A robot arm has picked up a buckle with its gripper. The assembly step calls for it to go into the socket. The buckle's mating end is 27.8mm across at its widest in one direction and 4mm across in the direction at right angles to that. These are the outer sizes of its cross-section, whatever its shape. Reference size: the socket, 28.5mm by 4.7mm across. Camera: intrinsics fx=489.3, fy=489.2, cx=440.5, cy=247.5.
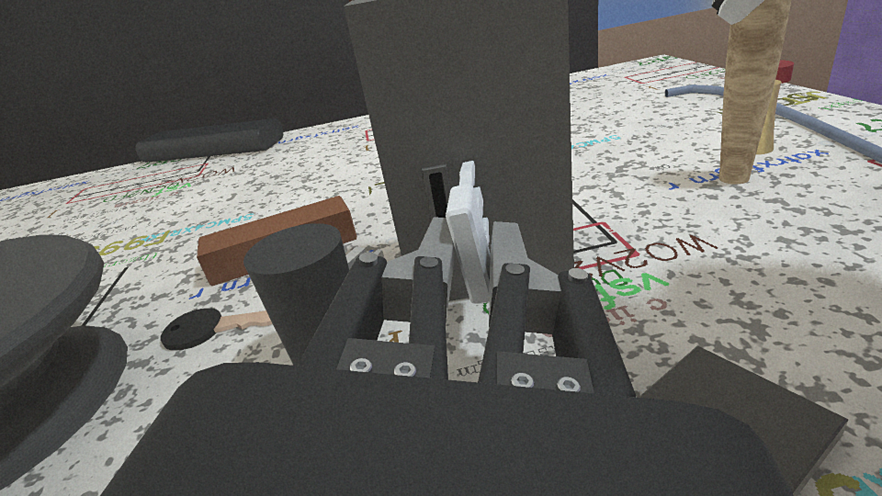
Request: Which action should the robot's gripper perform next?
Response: Tilt the buckle's back end 9.9° right, pivoting on its tip. Twist it 6.1° clockwise, as seen from its back end. Shift the buckle 13.3 mm left and 2.7 mm to the far side. Then guide it straight in.

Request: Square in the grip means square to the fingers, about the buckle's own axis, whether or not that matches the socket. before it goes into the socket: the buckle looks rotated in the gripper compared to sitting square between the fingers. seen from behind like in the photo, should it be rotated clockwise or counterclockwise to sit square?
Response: clockwise

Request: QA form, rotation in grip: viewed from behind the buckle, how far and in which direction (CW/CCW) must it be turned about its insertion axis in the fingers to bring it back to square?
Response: 16.8° CW
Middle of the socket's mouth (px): [441, 209]
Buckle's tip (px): [476, 194]
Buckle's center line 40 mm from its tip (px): [471, 254]
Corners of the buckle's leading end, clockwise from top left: [462, 162], [473, 160], [489, 223], [478, 225]
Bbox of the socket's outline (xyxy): [428, 171, 453, 244]
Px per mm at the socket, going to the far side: 2.5
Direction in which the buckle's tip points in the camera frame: [0.10, -0.52, 0.85]
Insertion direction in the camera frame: [-0.07, -0.49, 0.87]
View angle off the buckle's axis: 25.3°

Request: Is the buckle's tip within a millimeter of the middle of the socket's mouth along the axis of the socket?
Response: Yes
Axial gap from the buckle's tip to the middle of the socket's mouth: 0.6 mm
